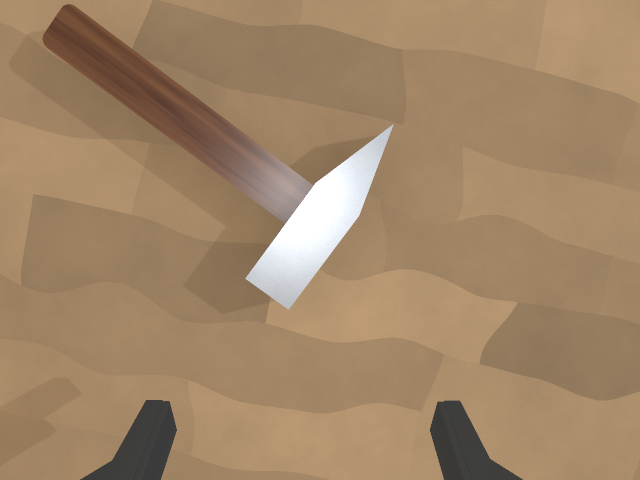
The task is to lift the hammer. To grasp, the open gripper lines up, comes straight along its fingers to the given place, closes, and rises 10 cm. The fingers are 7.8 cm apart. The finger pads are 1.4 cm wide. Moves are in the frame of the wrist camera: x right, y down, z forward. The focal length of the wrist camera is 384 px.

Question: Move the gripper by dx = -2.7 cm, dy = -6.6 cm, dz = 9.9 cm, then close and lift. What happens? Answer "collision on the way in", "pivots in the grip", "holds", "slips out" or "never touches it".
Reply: collision on the way in
